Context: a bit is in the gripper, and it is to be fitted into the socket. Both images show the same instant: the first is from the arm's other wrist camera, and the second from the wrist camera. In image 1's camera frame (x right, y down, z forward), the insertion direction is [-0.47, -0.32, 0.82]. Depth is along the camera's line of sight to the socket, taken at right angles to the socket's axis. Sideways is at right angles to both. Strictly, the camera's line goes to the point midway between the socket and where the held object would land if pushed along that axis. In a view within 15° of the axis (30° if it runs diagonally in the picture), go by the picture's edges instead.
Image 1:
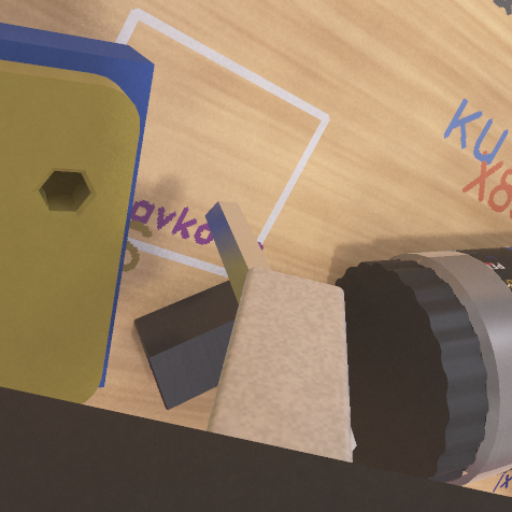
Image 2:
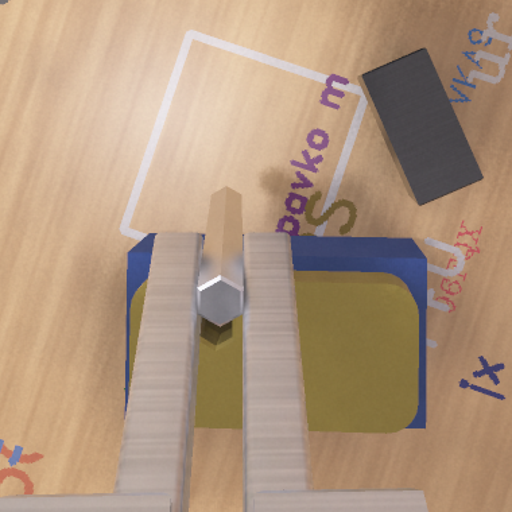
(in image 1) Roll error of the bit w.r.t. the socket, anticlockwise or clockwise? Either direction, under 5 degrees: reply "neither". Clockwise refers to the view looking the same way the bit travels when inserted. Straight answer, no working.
neither

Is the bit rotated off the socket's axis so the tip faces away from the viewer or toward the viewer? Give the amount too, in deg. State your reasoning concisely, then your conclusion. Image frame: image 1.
Tip at (223, 216)
10 mm back along its center line: (235, 242)
If it were straight, that would be at (242, 237)
The difference has a component of 0.6 px away from the viewer
At about 4.8 px/mm, that's 0.6 / 4.8 = 0.1 mm
Its tail end leans asin(0.1 / 10) = 1° that way, so its tip points toward the viewer
Answer: toward, 1 degree

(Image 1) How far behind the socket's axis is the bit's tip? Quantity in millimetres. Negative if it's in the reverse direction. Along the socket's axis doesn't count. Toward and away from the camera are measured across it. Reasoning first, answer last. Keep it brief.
Image 1: tip at (223, 216), socket at (65, 193)
Image 2: tip at (226, 202), socket at (215, 328)
Let g be the gap along the axis, d the offset away from image 1's camera, and s the offset to the right in image 1
s ≈ 21.2 mm
In image 1 it looks 11.9 mm out along the axis: 0.36 g + 0.9 d - 0.25 s = 11.9
In image 2 it looks -24.7 mm out along the axis: 0.32 g - 0.79 d - 0.52 s = -24.7
Solving: g = 2.2 mm, d = 18.2 mm
Answer: 18.2

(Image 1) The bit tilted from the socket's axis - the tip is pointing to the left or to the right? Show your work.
Tip at (223, 216)
10 mm back along its center line: (235, 242)
If it were straight, that would be at (242, 237)
The difference has a component of 8.1 px to the left
At about 5.75 px/mm, that's 8.1 / 5.75 = 1.4 mm
Its tail end leans asin(1.4 / 10) = 8° that way, so its tip points to the right
Answer: right

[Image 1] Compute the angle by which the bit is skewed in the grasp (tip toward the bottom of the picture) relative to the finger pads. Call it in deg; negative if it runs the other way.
0

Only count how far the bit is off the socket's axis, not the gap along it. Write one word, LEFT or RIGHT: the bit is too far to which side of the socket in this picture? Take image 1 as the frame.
RIGHT

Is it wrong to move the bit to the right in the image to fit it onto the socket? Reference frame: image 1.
Yes
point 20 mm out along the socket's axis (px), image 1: (80, 243)
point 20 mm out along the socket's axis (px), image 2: (203, 360)
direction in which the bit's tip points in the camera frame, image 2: [-0.05, -0.09, 1.00]
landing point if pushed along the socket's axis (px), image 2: (227, 201)
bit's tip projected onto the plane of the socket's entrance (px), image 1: (220, 211)

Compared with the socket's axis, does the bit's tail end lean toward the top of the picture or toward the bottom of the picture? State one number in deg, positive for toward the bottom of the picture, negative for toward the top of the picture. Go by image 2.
6
